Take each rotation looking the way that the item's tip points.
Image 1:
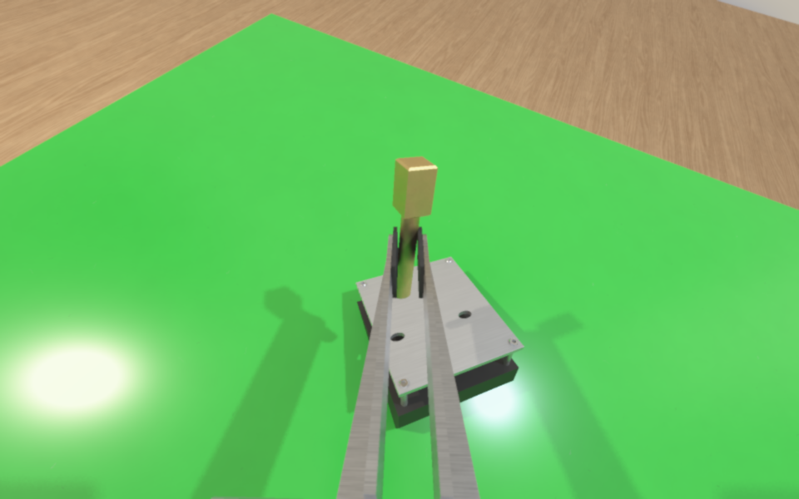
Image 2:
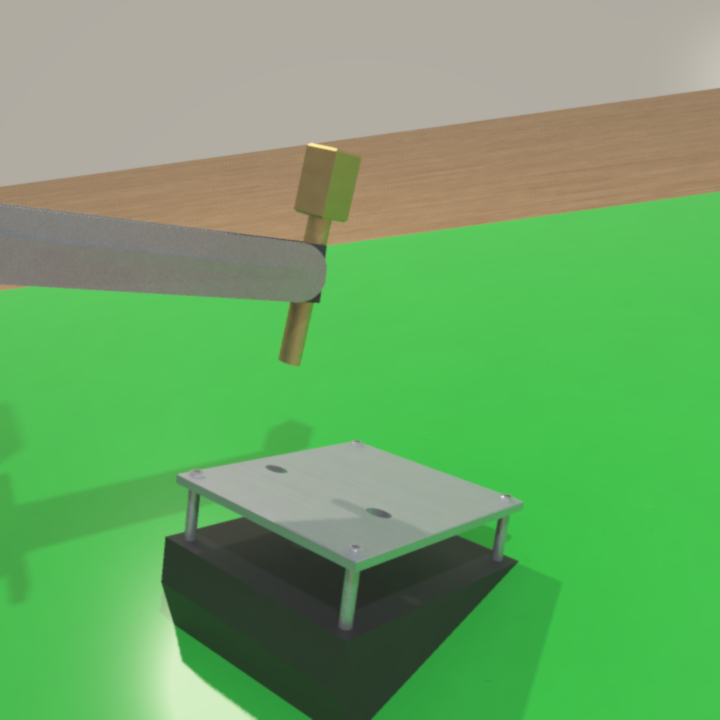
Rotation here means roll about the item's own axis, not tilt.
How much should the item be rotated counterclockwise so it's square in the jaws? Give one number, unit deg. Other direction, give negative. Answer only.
-25
